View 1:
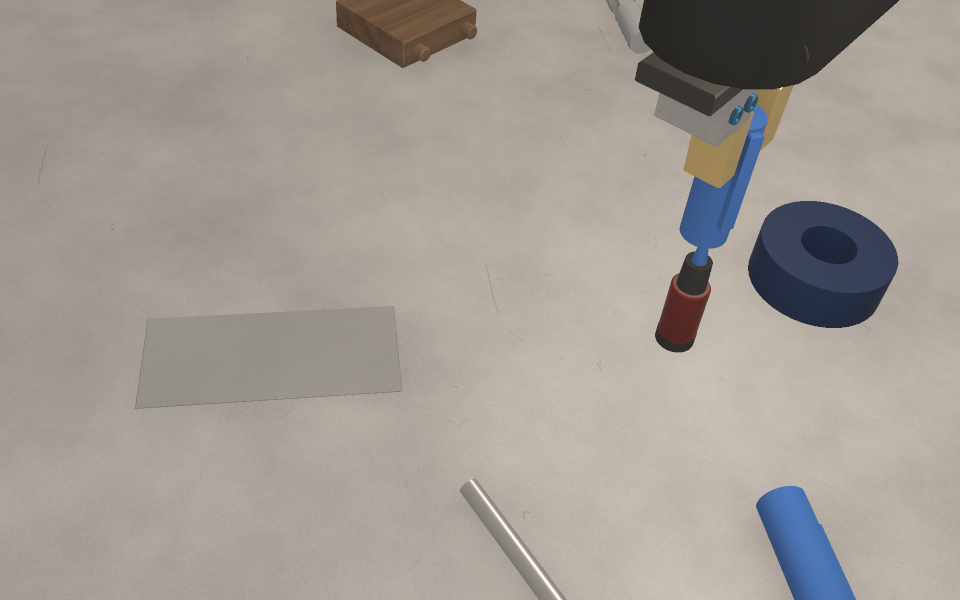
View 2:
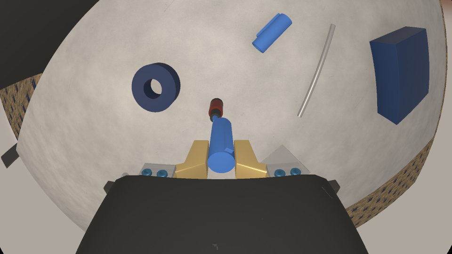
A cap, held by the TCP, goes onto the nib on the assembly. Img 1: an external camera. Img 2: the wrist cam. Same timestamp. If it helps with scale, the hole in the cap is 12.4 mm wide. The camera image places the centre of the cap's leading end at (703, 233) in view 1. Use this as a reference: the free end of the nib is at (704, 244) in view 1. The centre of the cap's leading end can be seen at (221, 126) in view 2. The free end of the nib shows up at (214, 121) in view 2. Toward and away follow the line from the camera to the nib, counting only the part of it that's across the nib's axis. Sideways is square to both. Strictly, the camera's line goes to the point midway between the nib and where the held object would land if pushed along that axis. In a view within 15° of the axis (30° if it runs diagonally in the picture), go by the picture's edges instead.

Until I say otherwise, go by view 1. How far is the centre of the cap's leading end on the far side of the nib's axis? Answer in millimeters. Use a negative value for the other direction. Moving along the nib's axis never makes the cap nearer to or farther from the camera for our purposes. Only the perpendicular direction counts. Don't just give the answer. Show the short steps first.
View 1: leading end at (703, 233), nib at (704, 244)
View 2: leading end at (221, 126), nib at (214, 121)
Let g be the gap along the axis, d the offset away from view 1's camera, and s the offset to the right in view 1
s ≈ -1.5 mm
In view 1 it looks 3.5 mm out along the axis: 0.77 g + 0.64 d = 3.5
In view 2 it looks 6.2 mm across the axis (right is positive): -0.9 d - 0.44 s = 6.2
Solving: g = 9.7 mm, d = -6.2 mm
Final answer: -6.2
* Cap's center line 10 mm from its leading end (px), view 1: (710, 210)
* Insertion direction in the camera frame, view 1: [-0.07, 0.69, 0.72]
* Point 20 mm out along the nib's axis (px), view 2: (213, 132)
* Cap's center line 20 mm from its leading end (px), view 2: (221, 138)
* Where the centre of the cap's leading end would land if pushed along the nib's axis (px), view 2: (221, 121)
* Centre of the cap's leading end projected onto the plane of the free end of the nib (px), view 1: (696, 254)
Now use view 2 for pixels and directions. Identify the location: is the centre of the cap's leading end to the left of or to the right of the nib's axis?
Right
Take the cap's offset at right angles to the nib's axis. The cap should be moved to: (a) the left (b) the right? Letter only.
a
